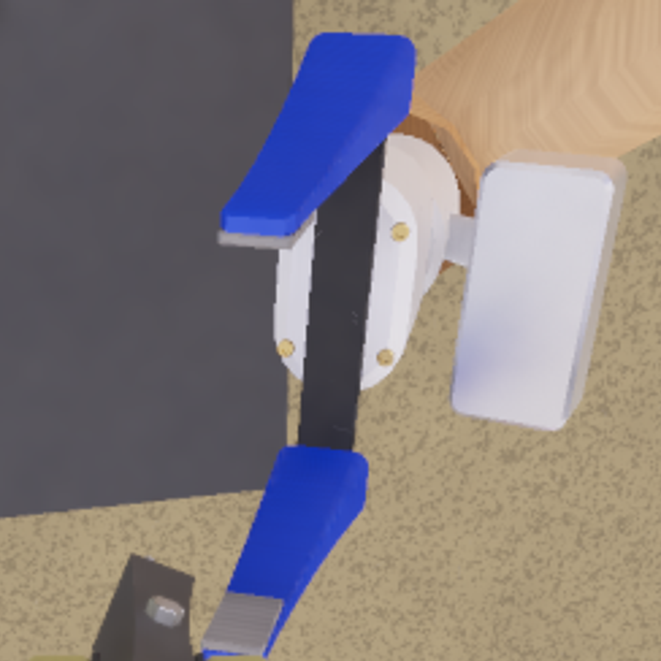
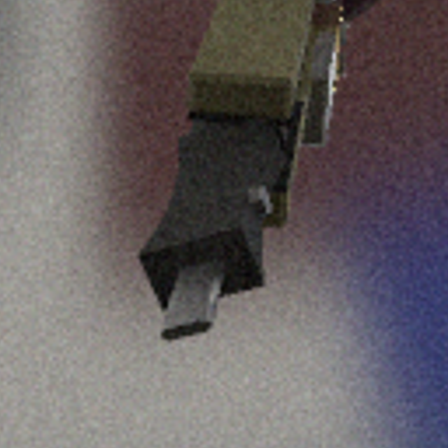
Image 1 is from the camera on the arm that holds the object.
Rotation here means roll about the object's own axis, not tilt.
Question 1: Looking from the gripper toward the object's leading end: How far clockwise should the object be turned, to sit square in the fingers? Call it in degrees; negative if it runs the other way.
-22

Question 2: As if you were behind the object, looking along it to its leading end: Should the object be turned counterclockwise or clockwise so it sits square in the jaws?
Counterclockwise

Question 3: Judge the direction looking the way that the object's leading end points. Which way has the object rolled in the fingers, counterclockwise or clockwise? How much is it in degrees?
22° clockwise

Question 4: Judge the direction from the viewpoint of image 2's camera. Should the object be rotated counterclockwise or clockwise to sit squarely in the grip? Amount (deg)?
22° clockwise
